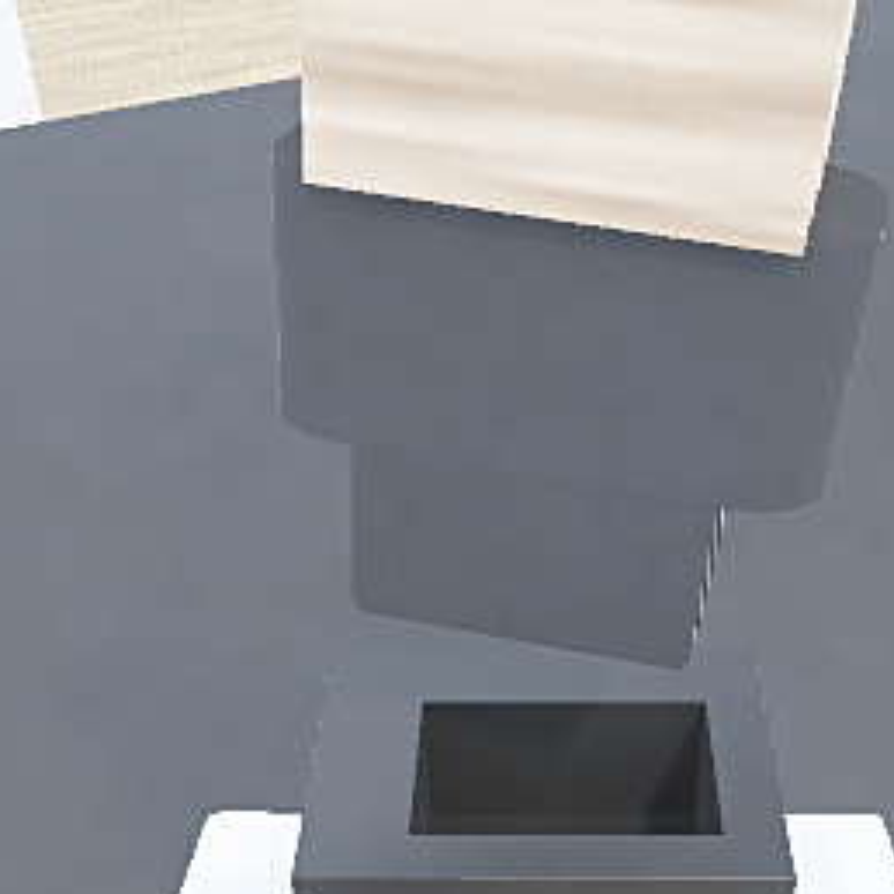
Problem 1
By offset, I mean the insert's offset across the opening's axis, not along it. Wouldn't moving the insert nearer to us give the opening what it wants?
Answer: Yes
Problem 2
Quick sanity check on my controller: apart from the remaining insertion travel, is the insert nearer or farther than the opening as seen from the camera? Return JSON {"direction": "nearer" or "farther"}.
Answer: {"direction": "farther"}
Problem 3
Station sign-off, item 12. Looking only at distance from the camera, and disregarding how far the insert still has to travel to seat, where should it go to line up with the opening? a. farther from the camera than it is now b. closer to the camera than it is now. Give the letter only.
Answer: b
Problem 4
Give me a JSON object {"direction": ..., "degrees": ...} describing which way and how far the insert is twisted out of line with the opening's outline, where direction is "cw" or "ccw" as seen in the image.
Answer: {"direction": "cw", "degrees": 12}
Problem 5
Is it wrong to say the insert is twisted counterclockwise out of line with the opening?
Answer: Yes
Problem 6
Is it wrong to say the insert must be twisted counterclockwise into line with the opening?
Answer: No
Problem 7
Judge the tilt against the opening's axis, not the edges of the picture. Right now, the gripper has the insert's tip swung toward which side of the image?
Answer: Left
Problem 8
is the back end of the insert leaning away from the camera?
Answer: yes
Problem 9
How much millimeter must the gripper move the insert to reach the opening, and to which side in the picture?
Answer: 2 mm to the right
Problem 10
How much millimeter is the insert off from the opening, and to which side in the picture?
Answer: 2 mm to the left
